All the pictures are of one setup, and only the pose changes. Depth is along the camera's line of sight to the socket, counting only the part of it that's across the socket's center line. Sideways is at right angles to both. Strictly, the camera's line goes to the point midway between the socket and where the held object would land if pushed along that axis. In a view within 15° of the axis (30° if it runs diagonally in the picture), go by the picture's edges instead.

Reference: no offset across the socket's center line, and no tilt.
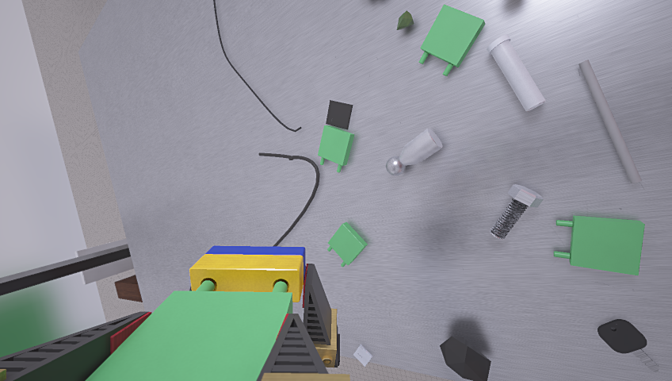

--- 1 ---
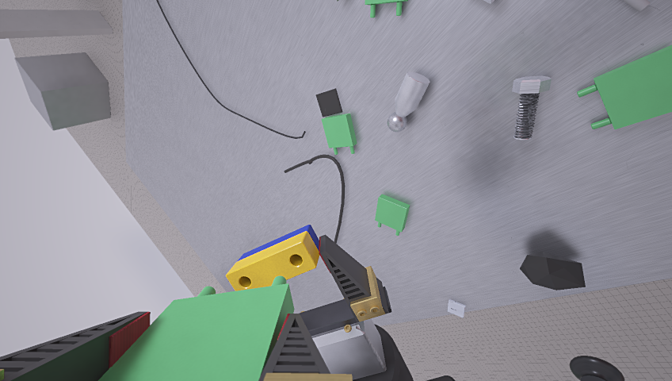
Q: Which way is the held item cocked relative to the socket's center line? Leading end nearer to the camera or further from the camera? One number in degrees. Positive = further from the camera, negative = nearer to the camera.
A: +4

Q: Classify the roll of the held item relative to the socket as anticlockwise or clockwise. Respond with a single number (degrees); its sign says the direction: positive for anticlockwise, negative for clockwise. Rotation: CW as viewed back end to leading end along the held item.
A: -17

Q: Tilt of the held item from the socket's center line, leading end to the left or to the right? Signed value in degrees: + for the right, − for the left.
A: -2

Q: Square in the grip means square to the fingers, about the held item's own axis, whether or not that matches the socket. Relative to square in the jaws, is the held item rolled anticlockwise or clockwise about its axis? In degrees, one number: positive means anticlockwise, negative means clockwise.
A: +10

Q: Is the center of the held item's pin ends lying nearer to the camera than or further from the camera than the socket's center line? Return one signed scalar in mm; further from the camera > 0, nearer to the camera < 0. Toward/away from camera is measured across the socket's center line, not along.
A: -4.3

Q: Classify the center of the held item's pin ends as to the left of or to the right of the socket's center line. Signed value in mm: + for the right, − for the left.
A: -6.5

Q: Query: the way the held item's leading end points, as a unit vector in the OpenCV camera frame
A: [0.01, -0.23, 0.97]

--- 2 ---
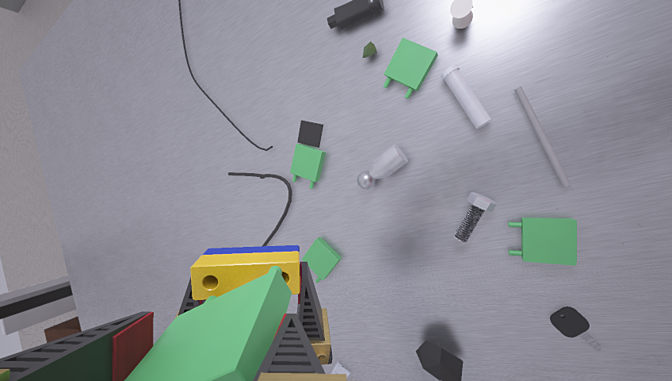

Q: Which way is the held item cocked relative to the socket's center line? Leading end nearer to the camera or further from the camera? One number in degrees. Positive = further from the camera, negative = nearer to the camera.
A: -8

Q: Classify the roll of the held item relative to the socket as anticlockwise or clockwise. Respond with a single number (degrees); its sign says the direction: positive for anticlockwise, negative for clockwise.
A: +28

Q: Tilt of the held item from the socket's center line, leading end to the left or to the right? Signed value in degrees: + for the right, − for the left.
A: +5

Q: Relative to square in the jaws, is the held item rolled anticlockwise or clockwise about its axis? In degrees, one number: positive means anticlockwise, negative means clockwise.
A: +28

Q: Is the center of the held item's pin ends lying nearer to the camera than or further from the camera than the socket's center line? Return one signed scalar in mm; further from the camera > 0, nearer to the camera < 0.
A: -0.1

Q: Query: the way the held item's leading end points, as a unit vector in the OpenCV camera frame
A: [0.01, -0.23, 0.97]

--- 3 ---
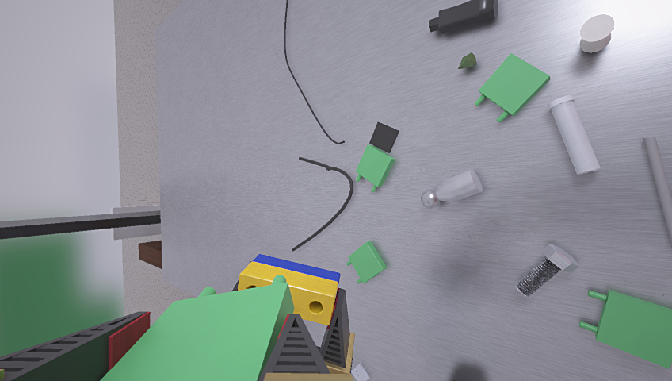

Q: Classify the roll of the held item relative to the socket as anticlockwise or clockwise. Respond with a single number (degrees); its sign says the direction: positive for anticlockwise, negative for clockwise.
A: +21

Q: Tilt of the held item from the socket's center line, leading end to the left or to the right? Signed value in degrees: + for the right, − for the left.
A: -7

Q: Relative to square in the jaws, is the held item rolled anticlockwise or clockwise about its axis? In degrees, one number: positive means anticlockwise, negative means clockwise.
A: +11

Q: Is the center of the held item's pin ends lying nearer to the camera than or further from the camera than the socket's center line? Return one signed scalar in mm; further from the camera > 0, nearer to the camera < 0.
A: -3.9

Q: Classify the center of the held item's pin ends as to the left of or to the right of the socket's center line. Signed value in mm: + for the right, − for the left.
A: -18.5

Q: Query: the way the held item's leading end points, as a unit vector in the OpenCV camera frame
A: [0.01, -0.23, 0.97]

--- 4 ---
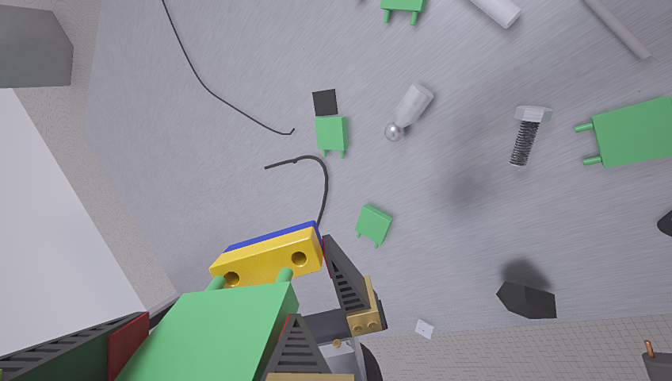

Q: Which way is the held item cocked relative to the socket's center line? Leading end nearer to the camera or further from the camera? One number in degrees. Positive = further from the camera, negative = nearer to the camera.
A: -13

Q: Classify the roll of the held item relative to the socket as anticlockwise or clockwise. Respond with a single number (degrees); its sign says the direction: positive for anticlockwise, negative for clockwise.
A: -4

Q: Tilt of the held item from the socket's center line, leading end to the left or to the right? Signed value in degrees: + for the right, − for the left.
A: +1

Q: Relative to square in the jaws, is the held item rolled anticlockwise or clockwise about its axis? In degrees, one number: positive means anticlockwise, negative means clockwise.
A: +15

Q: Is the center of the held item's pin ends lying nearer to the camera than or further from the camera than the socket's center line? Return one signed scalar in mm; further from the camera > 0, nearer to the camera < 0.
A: +3.3

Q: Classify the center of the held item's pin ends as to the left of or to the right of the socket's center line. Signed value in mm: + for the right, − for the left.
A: -3.2

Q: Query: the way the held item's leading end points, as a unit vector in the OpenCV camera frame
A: [0.13, -0.41, 0.90]

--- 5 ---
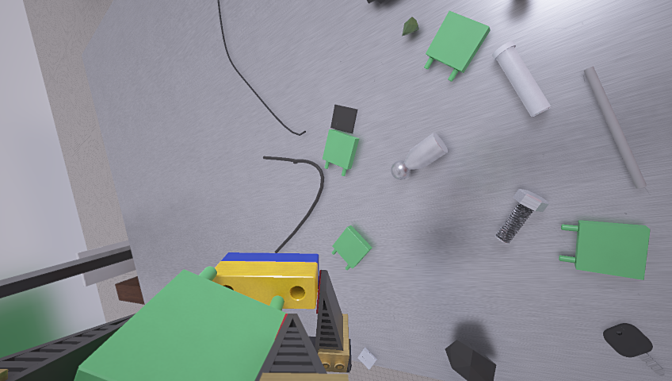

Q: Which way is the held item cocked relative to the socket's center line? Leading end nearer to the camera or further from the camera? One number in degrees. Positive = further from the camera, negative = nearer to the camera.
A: 0

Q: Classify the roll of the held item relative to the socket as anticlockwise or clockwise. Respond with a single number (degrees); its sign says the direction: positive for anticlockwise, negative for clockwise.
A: -26

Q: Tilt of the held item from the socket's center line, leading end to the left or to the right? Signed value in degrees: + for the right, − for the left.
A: 0

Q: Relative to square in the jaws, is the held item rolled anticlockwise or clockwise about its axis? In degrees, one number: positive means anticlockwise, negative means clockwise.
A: -26

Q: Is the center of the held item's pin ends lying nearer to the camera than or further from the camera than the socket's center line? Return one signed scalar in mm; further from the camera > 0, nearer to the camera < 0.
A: -0.3

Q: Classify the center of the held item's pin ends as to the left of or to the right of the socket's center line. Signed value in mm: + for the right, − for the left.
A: -7.9

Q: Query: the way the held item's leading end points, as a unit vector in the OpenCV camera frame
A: [0.01, -0.22, 0.98]

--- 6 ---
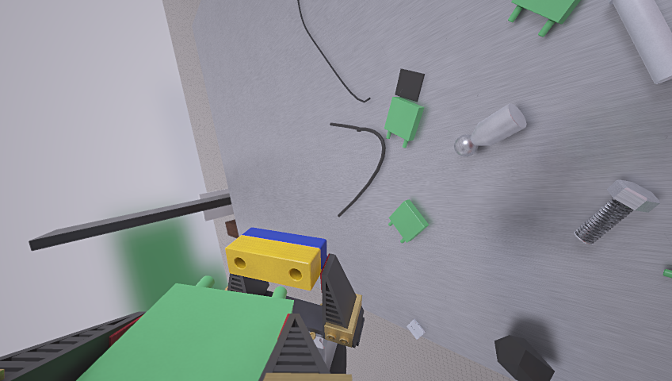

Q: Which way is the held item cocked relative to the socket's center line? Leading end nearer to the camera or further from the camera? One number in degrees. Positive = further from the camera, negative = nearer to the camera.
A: +17

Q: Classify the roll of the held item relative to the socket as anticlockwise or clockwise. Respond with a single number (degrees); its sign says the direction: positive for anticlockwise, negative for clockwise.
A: -8

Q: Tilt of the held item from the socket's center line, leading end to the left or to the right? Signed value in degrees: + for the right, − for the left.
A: -8

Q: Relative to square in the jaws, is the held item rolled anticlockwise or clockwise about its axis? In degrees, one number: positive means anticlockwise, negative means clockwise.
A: -8

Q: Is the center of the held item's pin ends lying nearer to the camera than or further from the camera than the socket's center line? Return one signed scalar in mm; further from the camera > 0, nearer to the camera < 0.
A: -3.9

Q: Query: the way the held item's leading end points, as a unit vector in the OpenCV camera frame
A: [0.01, -0.23, 0.97]

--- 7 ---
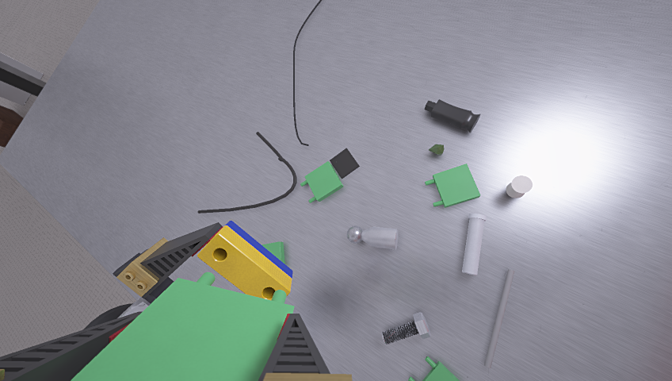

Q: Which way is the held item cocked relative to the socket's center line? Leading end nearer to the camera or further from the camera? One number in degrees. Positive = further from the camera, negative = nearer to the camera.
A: -5

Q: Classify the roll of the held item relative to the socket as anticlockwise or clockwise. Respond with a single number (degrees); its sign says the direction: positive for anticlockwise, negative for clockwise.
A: +28

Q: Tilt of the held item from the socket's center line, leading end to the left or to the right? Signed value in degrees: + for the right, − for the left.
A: +4

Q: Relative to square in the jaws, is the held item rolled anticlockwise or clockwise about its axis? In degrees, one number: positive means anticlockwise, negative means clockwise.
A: -15

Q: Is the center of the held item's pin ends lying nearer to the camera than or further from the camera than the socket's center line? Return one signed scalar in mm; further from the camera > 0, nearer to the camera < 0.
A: -5.5

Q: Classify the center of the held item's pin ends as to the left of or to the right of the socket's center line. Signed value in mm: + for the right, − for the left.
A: +2.3

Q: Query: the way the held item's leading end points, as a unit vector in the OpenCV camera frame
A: [0.01, -0.23, 0.97]
